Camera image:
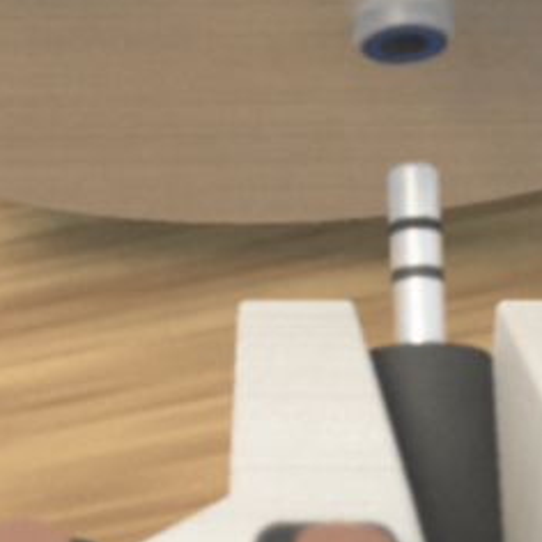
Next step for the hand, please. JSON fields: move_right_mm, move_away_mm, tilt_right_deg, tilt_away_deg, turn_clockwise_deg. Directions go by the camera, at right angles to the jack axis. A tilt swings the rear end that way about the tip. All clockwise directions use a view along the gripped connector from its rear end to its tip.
{"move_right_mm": -0.1, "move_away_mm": 0.1, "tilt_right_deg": 1, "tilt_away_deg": 0, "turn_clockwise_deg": 0}

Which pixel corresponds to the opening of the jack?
[404, 44]

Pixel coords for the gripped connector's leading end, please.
[412, 168]

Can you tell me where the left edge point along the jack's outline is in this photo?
[377, 47]

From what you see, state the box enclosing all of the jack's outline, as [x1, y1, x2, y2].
[377, 33, 430, 56]

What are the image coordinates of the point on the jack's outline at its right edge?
[430, 42]

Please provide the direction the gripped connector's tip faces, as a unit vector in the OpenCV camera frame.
[0.03, -0.95, 0.32]

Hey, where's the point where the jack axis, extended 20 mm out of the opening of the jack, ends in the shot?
[419, 310]

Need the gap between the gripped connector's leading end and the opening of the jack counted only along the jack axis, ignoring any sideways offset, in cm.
0.96

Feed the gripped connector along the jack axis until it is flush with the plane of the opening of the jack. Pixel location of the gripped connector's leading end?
[405, 44]
